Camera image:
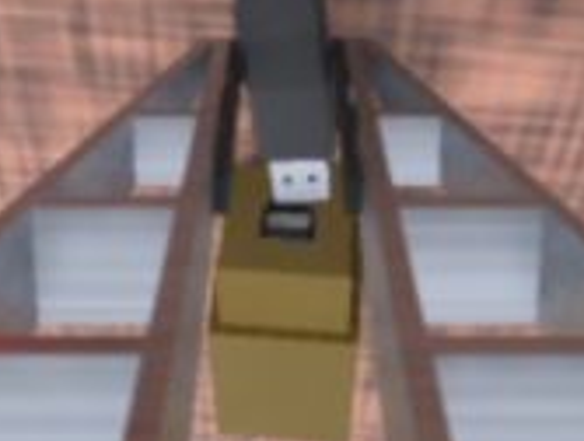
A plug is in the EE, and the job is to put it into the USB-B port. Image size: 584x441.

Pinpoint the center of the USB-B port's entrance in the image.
[288, 217]
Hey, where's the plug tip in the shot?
[302, 181]
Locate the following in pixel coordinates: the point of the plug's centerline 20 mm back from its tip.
[291, 97]
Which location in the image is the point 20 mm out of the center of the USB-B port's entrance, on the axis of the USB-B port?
[288, 140]
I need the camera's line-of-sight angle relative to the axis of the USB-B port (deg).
33
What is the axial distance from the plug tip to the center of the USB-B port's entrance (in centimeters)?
0.8
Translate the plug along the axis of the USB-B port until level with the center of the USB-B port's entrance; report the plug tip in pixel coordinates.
[301, 211]
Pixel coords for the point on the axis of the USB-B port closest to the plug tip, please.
[288, 187]
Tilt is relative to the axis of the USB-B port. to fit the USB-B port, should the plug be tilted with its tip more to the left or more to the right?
left
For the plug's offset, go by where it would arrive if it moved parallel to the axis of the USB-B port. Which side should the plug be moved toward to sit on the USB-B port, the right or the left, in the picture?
left
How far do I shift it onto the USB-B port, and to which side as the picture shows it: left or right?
2 mm to the left
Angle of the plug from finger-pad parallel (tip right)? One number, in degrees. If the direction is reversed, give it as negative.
+5
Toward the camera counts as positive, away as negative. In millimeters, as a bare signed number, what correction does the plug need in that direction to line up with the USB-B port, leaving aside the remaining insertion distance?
1
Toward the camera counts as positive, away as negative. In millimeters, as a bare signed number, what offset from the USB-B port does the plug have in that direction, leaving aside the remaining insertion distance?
-1
